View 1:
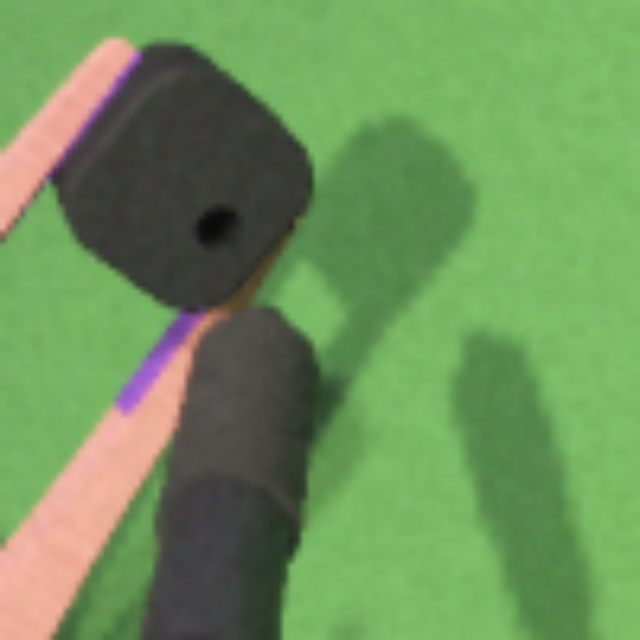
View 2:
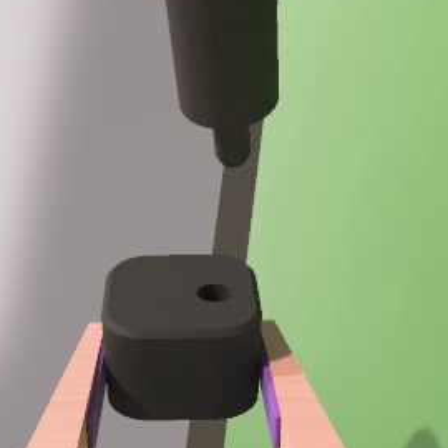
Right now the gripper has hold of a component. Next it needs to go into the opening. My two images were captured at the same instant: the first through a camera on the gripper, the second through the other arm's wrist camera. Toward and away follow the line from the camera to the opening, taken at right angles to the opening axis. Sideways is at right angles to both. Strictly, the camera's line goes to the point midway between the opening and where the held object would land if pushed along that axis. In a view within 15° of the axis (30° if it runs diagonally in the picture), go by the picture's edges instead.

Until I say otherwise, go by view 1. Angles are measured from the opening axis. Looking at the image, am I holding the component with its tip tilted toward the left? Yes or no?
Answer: No
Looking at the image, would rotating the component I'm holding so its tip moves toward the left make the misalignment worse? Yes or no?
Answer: No
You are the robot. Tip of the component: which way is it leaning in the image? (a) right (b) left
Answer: a
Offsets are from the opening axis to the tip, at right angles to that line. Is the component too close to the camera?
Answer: No.
